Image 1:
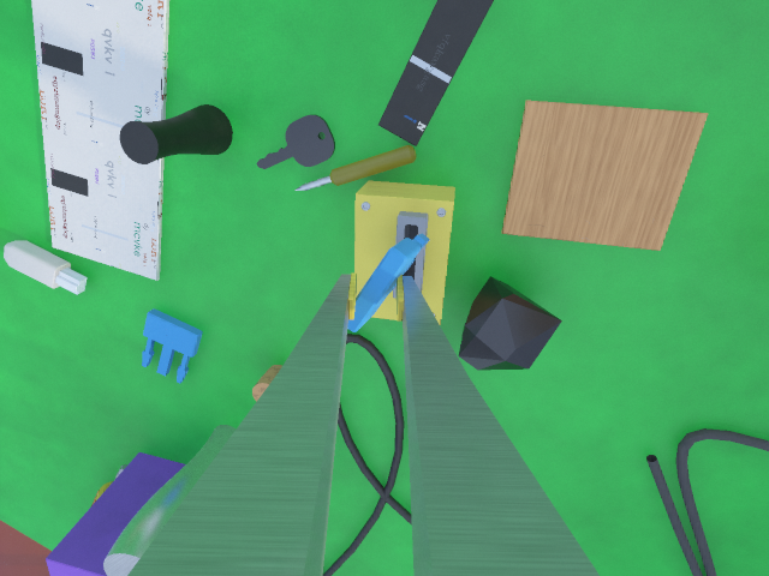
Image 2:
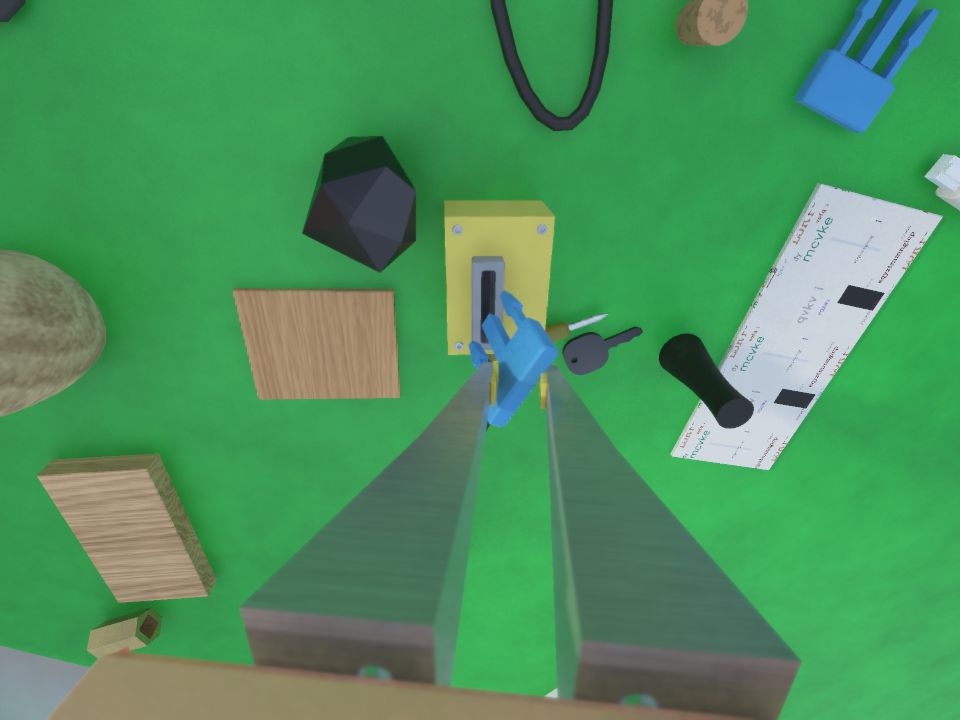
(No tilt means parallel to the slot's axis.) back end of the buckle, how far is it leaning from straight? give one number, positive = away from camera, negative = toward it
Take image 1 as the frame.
-4°
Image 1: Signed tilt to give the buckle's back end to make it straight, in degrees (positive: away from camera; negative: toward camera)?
+4°
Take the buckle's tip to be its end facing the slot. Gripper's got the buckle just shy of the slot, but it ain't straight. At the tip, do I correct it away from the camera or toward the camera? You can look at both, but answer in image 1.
Toward
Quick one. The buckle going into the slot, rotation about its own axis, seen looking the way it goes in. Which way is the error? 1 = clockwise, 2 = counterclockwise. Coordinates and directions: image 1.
1
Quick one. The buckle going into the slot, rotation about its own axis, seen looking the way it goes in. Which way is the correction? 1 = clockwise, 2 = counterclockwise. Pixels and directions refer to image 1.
2
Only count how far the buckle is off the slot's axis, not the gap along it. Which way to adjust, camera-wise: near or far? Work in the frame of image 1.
Far.
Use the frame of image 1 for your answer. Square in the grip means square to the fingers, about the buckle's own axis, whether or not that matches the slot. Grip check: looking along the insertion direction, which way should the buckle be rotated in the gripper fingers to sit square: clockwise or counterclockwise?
Counterclockwise
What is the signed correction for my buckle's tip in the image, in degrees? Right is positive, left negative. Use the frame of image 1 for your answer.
-11°
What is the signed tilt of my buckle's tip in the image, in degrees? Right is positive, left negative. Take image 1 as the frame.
11°
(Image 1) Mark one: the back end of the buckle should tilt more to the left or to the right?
right
